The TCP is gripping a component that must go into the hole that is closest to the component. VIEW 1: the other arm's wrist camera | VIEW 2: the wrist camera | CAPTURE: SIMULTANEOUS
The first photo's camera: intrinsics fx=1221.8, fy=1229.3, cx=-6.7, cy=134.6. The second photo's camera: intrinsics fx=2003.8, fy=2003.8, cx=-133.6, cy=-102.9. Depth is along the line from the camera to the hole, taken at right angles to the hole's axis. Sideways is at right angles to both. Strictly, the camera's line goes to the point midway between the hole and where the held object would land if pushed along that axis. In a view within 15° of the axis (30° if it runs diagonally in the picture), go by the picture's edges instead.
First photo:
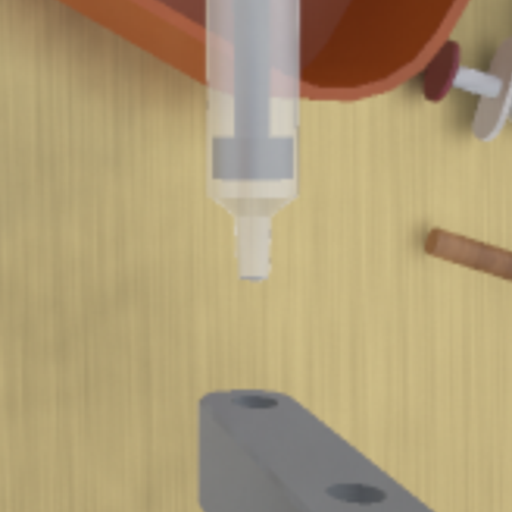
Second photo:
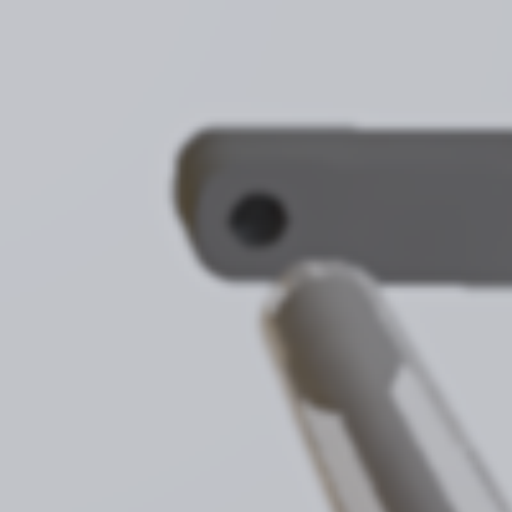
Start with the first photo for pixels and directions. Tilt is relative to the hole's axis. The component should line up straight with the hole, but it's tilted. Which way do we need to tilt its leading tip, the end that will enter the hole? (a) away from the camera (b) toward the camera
a
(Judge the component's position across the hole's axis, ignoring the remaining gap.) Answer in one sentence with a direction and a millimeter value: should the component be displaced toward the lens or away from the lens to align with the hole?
It should be displaced 1.7 mm away from the lens.
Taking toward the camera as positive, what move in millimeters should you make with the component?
-1.7 mm
